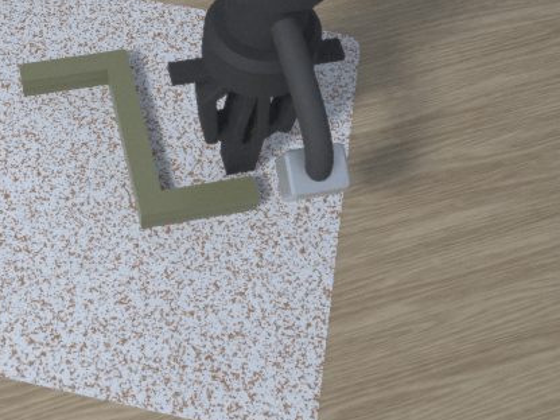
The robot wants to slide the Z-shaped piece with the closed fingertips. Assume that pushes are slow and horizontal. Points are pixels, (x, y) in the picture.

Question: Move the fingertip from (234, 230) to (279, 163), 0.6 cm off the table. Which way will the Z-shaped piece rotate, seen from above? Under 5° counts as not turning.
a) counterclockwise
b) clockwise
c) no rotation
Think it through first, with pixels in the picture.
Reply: In the picture, it goes mostly up.
The center of mass is at (133, 134).
The push's line passes right of the center of mass.
Pushing up, right of the center of mass, turns it counterclockwise.
Answer: a
